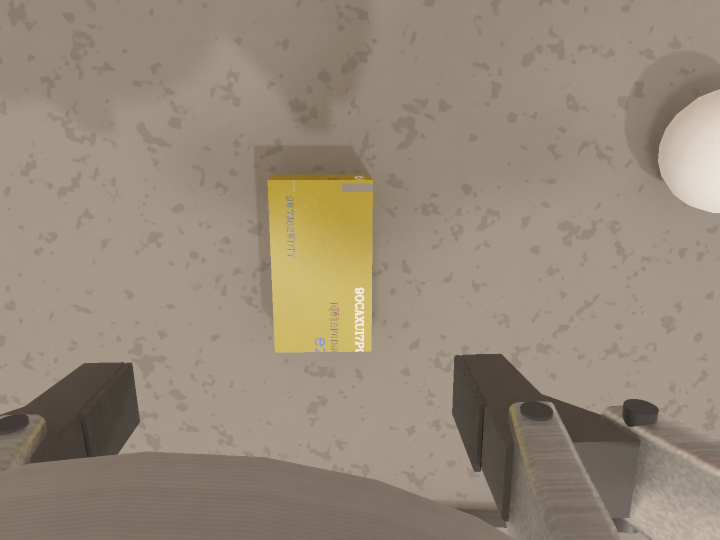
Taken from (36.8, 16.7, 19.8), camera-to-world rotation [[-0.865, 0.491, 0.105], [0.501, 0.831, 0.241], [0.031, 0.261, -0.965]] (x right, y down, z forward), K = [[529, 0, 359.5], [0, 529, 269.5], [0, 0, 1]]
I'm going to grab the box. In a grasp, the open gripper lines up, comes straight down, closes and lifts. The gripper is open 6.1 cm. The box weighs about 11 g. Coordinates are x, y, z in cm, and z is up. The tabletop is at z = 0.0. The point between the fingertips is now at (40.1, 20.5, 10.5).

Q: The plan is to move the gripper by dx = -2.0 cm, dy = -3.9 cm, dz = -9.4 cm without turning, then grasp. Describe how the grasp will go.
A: The fingers miss it, and close on air.

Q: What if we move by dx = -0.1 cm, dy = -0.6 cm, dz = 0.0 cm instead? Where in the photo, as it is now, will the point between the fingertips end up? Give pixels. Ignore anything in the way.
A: (284, 362)

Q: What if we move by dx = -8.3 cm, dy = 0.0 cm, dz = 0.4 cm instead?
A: (713, 170)

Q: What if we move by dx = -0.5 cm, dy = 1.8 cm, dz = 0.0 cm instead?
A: (363, 446)

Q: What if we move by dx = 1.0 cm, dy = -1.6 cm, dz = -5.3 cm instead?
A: (251, 271)
